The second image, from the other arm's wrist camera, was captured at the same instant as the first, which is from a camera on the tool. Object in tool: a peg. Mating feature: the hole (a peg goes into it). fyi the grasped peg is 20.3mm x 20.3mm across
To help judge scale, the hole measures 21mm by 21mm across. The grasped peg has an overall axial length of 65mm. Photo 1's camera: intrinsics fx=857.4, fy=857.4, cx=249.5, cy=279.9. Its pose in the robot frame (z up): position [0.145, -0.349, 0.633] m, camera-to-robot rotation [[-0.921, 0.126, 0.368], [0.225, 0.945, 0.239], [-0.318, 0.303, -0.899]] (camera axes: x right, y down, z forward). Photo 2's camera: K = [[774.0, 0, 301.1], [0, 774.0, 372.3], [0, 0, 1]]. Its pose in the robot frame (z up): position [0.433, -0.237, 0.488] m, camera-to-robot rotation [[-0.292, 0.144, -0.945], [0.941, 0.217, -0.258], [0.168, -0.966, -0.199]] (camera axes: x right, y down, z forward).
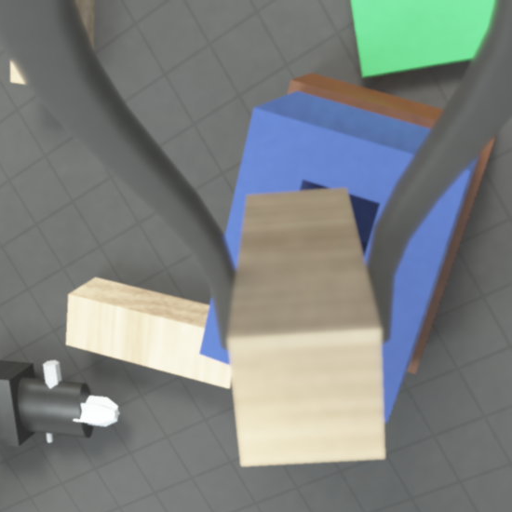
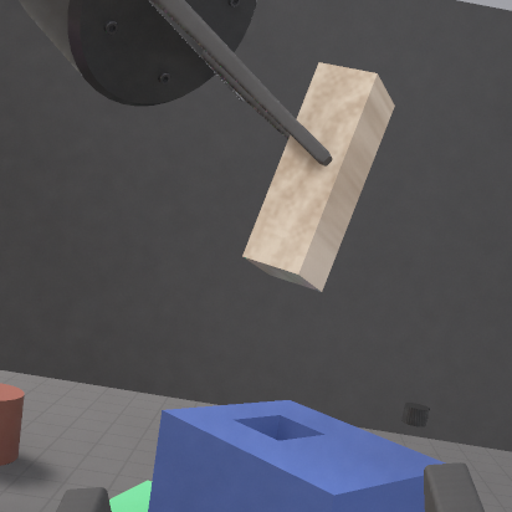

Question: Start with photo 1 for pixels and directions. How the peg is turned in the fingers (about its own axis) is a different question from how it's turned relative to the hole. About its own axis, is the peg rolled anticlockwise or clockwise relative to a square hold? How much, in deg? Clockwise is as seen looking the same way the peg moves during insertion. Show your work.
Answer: Across its tip, its midline runs from [250, 241] to [348, 234]
Square in the fingers, that would run from [250, 240] to [348, 235]
So it's rolled about 1° anticlockwise
Answer: 1° anticlockwise

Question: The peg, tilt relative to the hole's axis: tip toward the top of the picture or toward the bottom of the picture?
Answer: up

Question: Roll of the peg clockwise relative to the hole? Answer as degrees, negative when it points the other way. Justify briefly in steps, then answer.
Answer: Across its tip, its midline runs from [250, 241] to [348, 234]
Matched to the hole, that would run from [251, 227] to [347, 248]
So it's rolled about 17° anticlockwise
Answer: -17

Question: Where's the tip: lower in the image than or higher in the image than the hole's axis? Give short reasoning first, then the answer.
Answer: Tip at [299, 238], hole at [330, 229]
Gap along the axis ≈ 46.9 mm
Pushed straight in, it lands at [348, 190]
Its miss has a component of 39.6 px toward the top of the picture
Scale that way ≈ 3.77 px/mm
Offset = 39.6 / 3.77 = 10.5 mm
Answer: higher

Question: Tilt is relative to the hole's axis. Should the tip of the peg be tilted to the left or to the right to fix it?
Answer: The tip should be tilted to the right.

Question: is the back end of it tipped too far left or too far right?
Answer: right
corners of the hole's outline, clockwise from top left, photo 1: [302, 179], [380, 203], [358, 277], [283, 253]
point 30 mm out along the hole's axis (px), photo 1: [300, 261]
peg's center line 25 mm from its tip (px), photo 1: [302, 285]
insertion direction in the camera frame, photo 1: [0.32, -0.30, 0.90]
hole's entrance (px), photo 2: [279, 427]
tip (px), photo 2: [282, 274]
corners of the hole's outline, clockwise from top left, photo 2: [232, 419], [279, 415], [325, 434], [278, 440]
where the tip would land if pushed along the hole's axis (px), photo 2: [259, 416]
